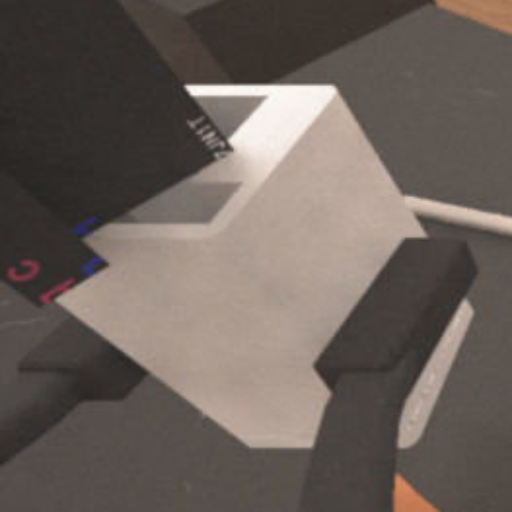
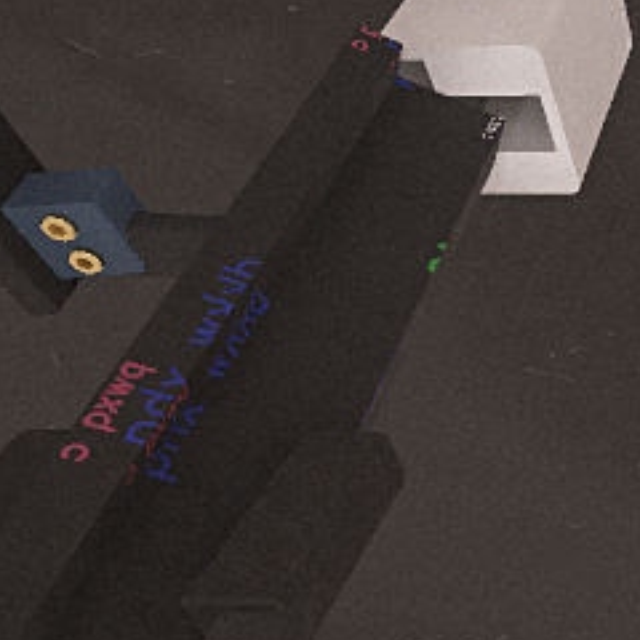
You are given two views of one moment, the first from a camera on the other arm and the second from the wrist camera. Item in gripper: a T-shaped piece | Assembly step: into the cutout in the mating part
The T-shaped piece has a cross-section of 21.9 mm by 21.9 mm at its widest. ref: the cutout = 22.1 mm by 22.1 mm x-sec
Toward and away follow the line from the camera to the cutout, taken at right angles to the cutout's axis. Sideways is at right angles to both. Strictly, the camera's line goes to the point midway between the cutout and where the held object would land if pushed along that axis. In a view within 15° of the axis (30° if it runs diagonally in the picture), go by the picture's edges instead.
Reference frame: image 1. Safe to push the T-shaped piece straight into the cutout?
Not yet. Tilt the T-shaped piece's back end 2° away from the camera, pivoting on its tip. Turn it 29° counterclockwise, as seen from its back end. Move the T-shaped piece 7.1 mm right and 2.6 mm away from the camera. Then slide it straight in.
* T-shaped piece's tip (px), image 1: [104, 193]
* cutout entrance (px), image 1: [172, 153]
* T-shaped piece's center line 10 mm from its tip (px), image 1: [29, 120]
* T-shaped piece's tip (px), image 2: [428, 114]
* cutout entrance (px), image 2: [479, 124]
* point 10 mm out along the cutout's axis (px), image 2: [459, 161]
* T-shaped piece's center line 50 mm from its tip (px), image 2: [292, 353]
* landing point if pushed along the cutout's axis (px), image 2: [429, 112]
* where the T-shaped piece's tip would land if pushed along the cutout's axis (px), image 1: [108, 197]
